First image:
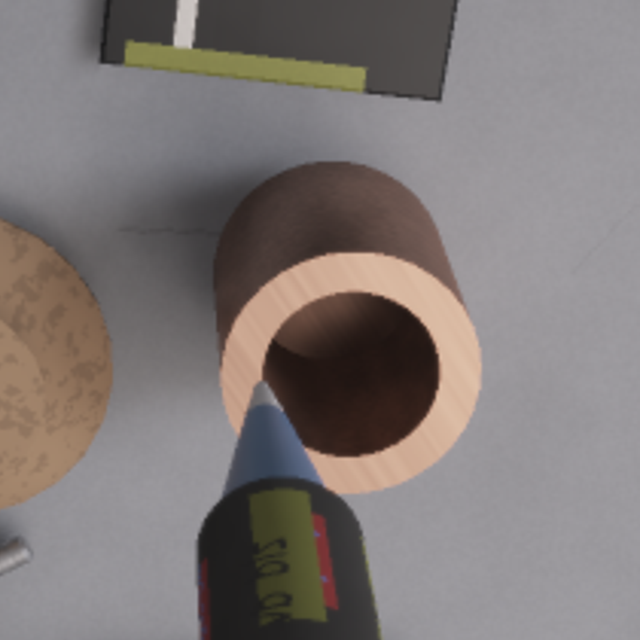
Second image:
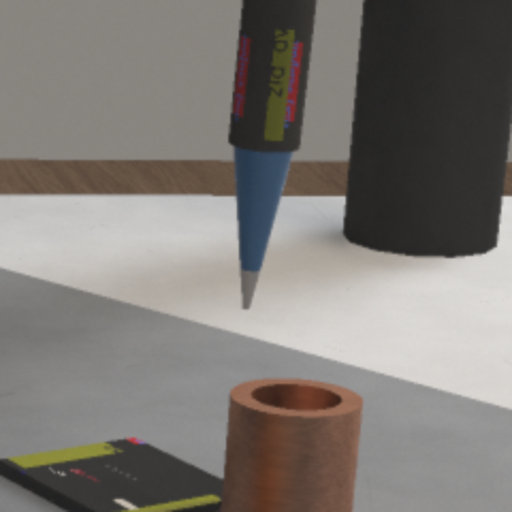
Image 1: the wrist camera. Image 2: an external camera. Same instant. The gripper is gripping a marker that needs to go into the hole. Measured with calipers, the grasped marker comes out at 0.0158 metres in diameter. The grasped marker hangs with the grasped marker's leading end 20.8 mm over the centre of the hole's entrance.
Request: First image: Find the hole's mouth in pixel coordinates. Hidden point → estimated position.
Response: x=350, y=375
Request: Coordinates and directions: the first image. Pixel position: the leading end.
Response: x=261, y=387
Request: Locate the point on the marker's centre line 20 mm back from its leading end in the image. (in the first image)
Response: x=270, y=470
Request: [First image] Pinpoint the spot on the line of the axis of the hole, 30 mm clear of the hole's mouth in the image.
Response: x=373, y=481
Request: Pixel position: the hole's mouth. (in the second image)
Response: x=296, y=397
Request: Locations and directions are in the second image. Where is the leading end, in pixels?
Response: x=246, y=308
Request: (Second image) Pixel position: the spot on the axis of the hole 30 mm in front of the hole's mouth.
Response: x=307, y=268
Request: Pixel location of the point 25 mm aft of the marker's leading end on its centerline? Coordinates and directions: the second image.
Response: x=257, y=199
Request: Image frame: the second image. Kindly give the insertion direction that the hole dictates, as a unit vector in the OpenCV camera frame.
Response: [-0.03, 0.92, 0.39]
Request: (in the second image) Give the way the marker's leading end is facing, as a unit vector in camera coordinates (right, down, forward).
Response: [-0.06, 0.91, 0.41]
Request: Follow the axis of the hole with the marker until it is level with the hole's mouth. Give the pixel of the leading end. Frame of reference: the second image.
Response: x=239, y=397
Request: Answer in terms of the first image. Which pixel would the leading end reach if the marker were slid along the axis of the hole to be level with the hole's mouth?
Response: x=253, y=320
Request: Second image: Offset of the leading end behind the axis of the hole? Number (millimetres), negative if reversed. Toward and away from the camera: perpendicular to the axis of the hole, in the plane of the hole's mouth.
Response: -4
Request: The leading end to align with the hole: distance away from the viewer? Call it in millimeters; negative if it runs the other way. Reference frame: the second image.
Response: 4
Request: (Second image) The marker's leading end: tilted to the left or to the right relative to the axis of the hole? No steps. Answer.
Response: Left
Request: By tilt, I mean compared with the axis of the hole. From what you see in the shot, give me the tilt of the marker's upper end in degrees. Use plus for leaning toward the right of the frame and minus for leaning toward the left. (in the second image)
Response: 2°
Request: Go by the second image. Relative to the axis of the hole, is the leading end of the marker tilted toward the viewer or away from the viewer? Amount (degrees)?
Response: 1° away
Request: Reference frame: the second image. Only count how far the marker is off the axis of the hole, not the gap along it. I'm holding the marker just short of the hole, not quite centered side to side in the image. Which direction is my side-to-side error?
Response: Leftward.
